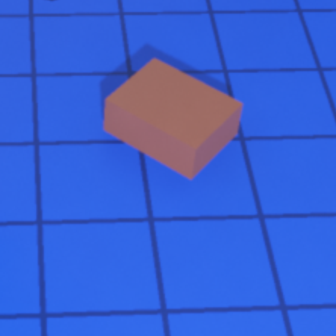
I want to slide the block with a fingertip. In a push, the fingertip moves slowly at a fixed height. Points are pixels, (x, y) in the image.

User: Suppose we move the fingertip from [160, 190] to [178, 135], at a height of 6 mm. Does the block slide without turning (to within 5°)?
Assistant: No.
